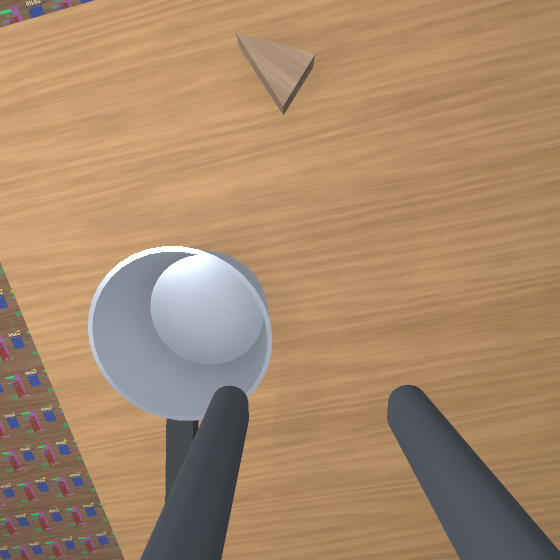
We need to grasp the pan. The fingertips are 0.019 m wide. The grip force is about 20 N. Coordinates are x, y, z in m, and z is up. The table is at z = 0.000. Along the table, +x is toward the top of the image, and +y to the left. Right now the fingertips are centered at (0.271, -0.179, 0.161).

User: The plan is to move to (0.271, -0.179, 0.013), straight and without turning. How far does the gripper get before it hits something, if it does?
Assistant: About 0.093 m

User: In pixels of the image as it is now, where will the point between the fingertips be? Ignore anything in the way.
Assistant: (298, 298)
